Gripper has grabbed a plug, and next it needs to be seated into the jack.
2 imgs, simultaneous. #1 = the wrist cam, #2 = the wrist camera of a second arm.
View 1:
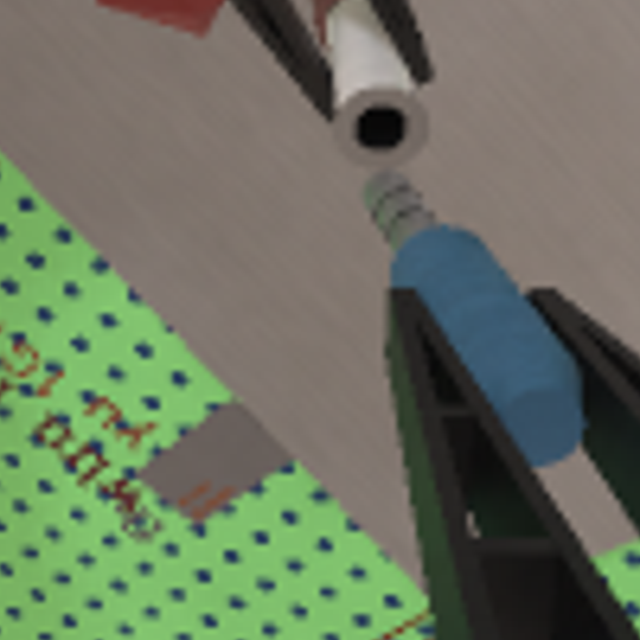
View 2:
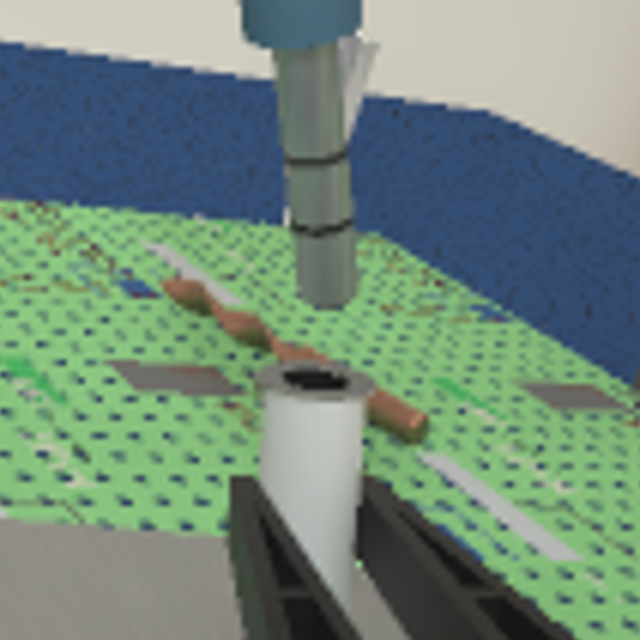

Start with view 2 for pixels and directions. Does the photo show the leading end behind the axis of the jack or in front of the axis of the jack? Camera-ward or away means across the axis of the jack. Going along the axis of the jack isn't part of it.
behind

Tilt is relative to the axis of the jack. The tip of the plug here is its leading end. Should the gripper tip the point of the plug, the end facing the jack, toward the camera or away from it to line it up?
Toward the camera

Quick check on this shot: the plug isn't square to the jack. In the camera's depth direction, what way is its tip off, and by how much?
Away from the camera, 12°

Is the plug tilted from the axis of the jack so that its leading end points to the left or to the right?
right

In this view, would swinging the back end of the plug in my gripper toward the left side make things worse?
Yes
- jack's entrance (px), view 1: (380, 128)
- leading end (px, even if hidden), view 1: (386, 191)
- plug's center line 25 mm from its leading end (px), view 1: (431, 259)
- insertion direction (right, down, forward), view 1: [0.10, -0.46, 0.88]
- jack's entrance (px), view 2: (315, 380)
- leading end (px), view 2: (329, 300)
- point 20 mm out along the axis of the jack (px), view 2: (328, 191)
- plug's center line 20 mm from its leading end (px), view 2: (312, 123)
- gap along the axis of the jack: 7 mm
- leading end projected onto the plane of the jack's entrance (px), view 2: (324, 365)
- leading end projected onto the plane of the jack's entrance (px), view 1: (380, 162)
